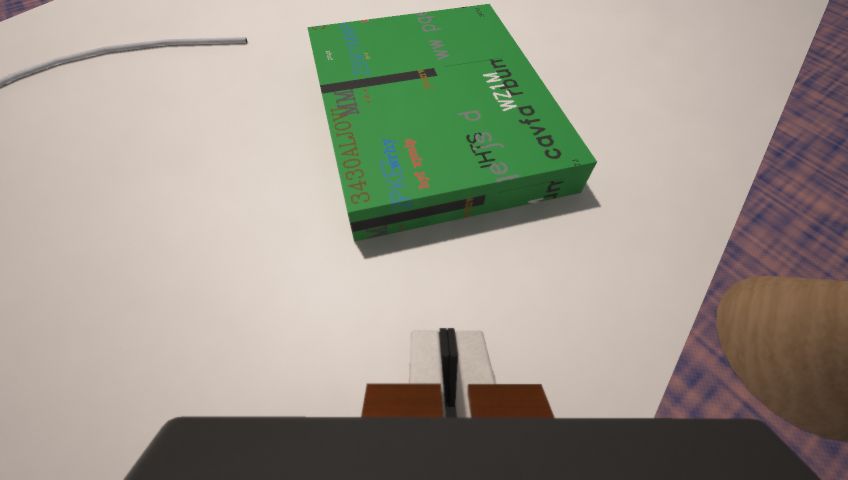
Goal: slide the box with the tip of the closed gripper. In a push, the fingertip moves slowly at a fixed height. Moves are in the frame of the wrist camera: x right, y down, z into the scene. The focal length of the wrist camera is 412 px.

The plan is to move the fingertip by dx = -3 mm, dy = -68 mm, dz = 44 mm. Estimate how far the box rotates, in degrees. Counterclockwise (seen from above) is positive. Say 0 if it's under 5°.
0

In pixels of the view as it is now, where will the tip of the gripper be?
(435, 176)

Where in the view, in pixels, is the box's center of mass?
(432, 103)

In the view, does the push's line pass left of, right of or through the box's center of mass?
Through it

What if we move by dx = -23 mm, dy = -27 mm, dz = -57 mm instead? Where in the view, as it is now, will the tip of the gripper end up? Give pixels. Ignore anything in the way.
(349, 297)
